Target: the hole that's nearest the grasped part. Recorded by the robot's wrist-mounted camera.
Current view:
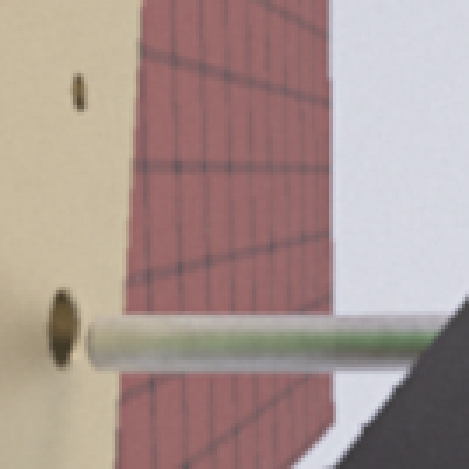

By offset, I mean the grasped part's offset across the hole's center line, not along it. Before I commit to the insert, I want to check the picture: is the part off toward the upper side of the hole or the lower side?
It's off toward the lower side in the picture.

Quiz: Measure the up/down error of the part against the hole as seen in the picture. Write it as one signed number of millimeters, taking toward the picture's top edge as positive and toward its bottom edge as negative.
-1 mm

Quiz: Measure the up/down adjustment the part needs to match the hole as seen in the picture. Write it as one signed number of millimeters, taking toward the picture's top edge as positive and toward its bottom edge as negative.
+1 mm

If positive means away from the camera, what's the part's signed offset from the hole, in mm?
+1 mm

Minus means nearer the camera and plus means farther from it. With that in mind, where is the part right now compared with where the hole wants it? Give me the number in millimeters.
+1 mm
